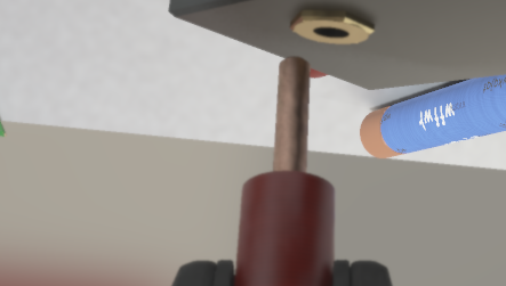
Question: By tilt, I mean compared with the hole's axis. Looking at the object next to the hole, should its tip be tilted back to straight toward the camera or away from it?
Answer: Its tip should be tilted back toward the camera.
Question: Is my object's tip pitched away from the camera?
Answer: Yes.
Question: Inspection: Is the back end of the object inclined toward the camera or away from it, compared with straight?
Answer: The back end is inclined 18.3° toward the camera.
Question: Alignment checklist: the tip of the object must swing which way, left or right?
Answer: right
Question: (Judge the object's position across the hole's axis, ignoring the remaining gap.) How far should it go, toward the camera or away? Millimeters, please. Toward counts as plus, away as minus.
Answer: +1.1 mm
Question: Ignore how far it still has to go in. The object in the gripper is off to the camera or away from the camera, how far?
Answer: Away from the camera, 1.1 mm.
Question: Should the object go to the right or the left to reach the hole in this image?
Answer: The right
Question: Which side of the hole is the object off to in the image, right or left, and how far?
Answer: Left, 4.1 mm
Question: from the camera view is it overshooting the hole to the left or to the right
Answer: to the left
